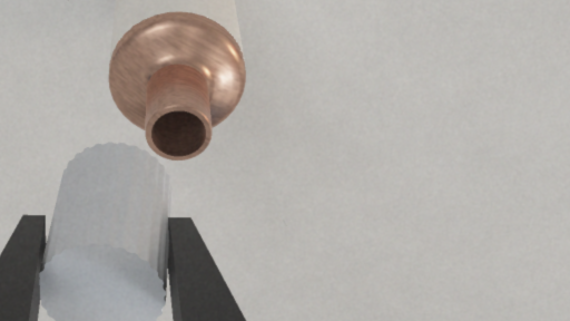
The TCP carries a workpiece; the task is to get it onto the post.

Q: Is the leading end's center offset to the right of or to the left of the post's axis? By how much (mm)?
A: Left, 12 mm
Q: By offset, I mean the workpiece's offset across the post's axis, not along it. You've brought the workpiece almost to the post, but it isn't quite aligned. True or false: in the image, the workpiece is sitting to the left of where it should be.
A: True
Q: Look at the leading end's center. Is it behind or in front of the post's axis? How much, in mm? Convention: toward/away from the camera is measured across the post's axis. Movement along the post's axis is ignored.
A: In front, 6 mm
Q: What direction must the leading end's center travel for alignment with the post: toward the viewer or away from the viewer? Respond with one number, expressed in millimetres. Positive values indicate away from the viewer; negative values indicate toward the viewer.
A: 6
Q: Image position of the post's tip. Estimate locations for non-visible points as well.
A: (178, 134)
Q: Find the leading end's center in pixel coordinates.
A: (116, 188)
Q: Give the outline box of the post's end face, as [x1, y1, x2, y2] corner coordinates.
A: [145, 105, 212, 161]
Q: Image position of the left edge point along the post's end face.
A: (145, 133)
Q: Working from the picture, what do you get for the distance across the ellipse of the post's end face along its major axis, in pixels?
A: 67 px
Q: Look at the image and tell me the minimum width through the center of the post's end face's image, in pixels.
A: 56 px
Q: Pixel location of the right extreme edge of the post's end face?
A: (212, 134)
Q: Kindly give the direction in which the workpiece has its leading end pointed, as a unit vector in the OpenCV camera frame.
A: [0.13, -0.54, 0.83]
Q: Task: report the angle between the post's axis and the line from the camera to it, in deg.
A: 33 degrees
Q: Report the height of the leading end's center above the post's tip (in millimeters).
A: 27 mm
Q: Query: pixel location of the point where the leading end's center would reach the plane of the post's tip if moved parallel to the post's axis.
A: (121, 110)
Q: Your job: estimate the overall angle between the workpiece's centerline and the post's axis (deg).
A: 3 degrees
